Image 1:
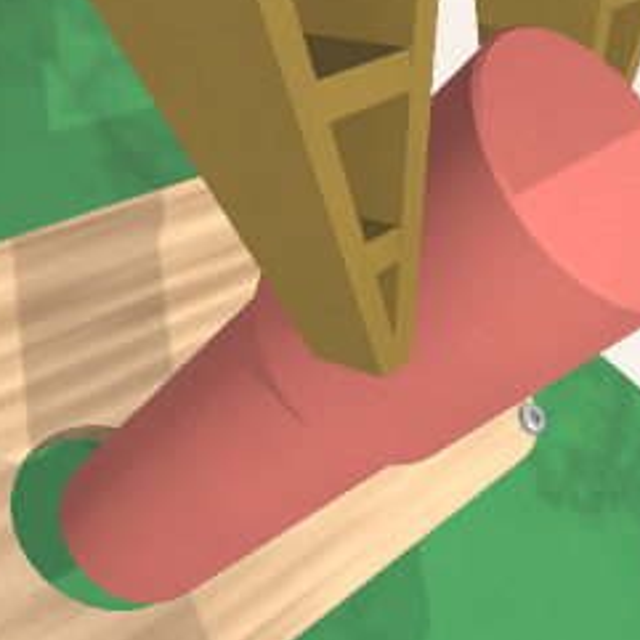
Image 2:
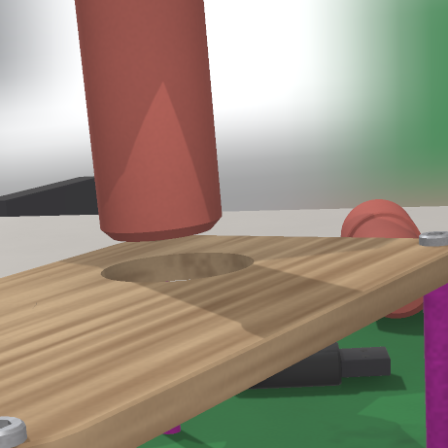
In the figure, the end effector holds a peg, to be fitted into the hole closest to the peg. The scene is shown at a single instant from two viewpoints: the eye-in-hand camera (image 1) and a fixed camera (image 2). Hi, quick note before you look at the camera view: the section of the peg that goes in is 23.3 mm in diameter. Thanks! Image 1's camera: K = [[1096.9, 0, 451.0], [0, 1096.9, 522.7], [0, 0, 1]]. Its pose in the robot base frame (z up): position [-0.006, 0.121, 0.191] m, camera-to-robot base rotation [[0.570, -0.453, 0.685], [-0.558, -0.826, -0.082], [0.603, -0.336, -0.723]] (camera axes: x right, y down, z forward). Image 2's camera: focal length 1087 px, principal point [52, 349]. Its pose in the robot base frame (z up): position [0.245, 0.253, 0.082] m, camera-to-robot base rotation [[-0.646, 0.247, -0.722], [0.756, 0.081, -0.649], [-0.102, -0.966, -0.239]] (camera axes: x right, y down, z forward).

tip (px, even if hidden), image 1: [136, 528]
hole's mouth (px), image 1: [112, 516]
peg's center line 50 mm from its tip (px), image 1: [326, 379]
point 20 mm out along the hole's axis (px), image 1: [169, 465]
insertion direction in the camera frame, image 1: [-0.60, 0.34, 0.72]
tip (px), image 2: [161, 232]
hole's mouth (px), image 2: [176, 266]
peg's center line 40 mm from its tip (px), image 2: [140, 16]
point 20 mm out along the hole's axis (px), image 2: [168, 160]
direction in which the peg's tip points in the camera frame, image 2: [0.12, 0.96, 0.24]
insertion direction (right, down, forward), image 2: [0.10, 0.97, 0.24]
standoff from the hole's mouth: 6 mm
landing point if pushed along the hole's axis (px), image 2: [164, 264]
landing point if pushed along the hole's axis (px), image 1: [119, 542]
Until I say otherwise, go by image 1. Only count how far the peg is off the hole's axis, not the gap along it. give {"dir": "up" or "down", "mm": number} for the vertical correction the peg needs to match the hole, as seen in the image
{"dir": "up", "mm": 4}
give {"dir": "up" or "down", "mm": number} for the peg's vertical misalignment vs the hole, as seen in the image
{"dir": "down", "mm": 4}
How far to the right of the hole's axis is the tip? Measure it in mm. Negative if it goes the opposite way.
2
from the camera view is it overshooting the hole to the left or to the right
to the right
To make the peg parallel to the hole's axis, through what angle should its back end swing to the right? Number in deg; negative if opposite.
-1
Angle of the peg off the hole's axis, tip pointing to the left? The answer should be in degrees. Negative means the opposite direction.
1
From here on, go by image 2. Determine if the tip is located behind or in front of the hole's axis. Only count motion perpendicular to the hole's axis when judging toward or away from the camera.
behind
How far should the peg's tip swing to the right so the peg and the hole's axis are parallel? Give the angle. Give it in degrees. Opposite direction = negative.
-1
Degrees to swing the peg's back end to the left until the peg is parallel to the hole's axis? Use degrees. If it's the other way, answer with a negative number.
-1
